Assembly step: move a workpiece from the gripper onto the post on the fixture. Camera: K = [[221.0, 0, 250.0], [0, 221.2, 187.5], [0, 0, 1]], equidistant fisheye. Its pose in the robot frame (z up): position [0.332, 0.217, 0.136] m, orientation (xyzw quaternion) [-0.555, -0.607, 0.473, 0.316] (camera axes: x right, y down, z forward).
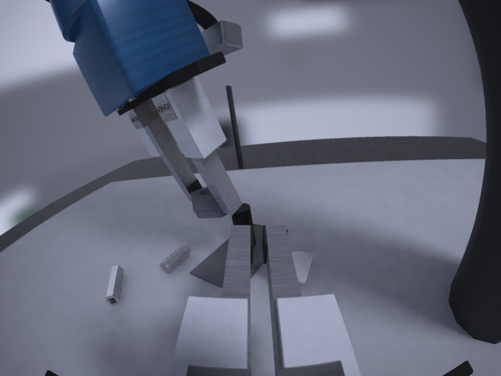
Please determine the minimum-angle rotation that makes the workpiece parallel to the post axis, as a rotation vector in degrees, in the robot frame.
[3, 6, 0]
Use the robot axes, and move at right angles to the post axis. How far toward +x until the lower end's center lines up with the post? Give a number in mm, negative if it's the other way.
-28.1
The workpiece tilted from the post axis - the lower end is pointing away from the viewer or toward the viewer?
Toward
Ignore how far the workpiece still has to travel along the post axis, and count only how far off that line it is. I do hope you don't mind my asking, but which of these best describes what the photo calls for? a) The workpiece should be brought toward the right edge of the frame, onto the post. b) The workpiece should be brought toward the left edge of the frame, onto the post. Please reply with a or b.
a
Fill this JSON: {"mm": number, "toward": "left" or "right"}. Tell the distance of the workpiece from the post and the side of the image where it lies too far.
{"mm": 23.3, "toward": "left"}
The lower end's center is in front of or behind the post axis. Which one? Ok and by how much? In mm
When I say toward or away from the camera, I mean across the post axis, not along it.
Can't tell exactly from this view: somewhere between 28.0 mm in front and 18.0 mm in front. A closer look or another angle would help.
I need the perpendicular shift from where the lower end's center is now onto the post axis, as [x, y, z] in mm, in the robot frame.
[-28.1, 14.1, 0.0]
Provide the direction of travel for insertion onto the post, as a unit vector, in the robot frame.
[0.00, 0.00, -1.00]
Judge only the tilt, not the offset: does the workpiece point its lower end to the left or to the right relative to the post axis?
Left
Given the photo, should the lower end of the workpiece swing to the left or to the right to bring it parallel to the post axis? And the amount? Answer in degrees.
5° right
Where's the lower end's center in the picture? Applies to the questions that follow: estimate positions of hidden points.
[214, 210]
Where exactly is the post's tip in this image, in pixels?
[240, 207]
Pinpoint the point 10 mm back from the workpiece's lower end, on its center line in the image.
[212, 199]
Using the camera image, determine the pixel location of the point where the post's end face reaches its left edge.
[230, 209]
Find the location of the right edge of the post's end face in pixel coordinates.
[249, 205]
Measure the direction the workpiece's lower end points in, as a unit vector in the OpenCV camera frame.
[0.07, 0.96, 0.26]
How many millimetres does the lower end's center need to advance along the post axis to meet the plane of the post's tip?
11.5 mm
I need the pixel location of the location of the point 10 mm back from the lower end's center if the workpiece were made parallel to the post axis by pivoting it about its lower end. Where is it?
[211, 199]
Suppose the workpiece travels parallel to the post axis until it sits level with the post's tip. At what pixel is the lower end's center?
[217, 222]
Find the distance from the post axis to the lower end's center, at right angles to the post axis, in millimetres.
31.5
